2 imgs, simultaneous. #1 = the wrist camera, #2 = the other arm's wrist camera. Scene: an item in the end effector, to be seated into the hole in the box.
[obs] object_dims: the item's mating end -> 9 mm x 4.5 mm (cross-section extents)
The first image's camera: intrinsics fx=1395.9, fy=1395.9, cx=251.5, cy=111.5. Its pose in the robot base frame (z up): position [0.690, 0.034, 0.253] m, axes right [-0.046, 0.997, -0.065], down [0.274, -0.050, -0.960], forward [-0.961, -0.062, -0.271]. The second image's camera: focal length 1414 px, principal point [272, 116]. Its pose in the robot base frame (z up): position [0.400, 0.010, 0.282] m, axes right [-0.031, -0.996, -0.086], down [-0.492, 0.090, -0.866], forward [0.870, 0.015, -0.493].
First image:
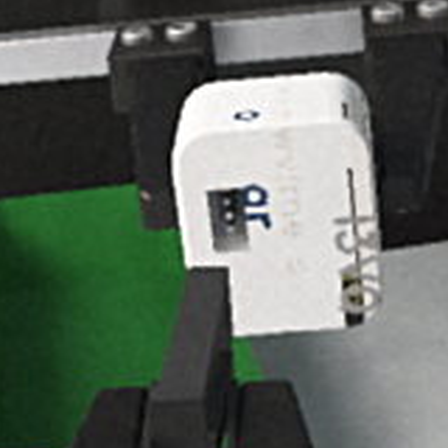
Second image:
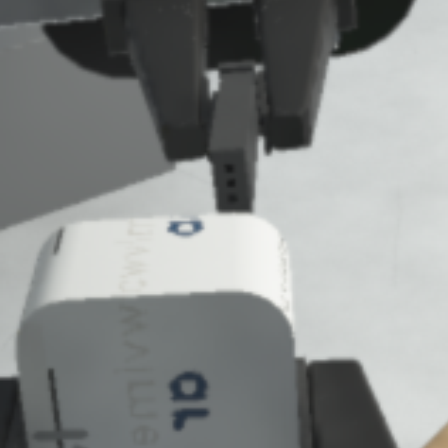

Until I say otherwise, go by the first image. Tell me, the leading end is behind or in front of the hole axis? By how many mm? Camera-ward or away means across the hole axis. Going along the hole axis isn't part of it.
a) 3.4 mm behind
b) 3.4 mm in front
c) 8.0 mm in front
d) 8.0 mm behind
b
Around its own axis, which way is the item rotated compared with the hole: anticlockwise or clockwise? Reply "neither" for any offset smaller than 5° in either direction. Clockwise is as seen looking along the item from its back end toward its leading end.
neither
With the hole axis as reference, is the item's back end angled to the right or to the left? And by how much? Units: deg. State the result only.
Left, 2°
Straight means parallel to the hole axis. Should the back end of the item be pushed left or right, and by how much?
Right, 2°
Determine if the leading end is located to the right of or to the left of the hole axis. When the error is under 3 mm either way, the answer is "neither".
neither
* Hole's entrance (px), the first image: [228, 220]
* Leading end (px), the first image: [211, 300]
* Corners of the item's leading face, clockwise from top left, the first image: [189, 265], [229, 264], [234, 334], [195, 335]
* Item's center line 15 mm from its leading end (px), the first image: [196, 374]
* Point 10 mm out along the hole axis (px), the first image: [223, 257]
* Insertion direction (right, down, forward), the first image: [0.04, -0.38, 0.92]
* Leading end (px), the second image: [231, 183]
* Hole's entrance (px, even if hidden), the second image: [231, 324]
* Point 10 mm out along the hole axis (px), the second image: [232, 277]
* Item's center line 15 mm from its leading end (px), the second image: [236, 133]
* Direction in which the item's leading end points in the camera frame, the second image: [-0.02, 0.40, -0.92]
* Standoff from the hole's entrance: 26.7 mm
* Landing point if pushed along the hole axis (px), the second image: [229, 295]
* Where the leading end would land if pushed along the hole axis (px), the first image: [225, 196]
